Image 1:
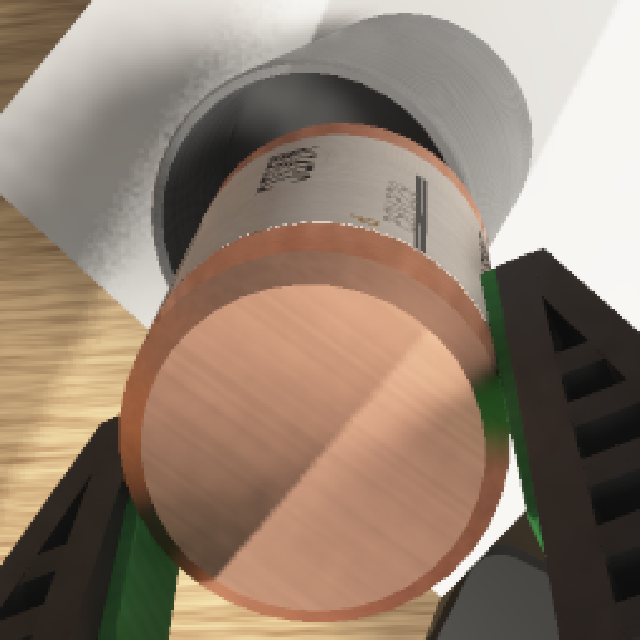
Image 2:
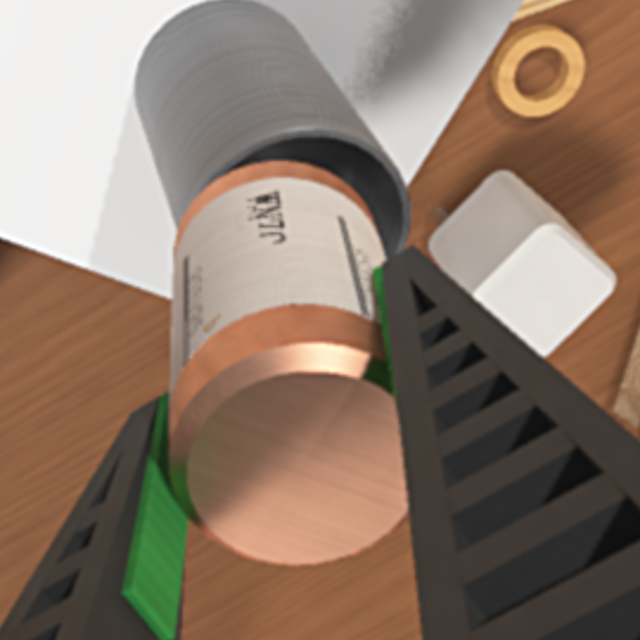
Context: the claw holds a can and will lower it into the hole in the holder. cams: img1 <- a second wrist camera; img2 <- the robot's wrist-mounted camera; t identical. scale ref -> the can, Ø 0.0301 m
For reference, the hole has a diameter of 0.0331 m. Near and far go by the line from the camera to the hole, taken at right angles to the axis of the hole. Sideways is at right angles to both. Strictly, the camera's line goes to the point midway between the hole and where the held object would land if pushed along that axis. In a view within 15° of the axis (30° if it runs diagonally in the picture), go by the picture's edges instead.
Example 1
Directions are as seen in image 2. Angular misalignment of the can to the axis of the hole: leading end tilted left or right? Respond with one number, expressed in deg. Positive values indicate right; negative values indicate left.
8.1
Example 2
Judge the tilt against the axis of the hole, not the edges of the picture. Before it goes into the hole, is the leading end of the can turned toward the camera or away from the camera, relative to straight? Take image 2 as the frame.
away
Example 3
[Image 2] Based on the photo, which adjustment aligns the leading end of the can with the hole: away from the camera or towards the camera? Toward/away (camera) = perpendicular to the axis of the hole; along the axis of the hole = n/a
Away
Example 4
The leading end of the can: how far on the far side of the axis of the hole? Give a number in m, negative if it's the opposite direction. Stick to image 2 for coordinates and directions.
-0.0035
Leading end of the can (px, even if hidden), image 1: [344, 260]
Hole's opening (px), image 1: [309, 224]
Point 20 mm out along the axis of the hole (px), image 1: [262, 265]
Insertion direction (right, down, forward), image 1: [0.21, -0.10, 0.97]
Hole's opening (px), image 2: [301, 233]
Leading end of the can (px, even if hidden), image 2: [275, 248]
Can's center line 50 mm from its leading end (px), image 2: [305, 467]
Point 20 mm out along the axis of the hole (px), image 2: [337, 303]
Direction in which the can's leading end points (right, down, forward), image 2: [-0.07, -0.38, 0.92]
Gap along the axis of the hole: 0.0058 m
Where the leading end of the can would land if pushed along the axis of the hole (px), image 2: [266, 229]
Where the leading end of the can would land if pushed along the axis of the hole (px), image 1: [355, 248]
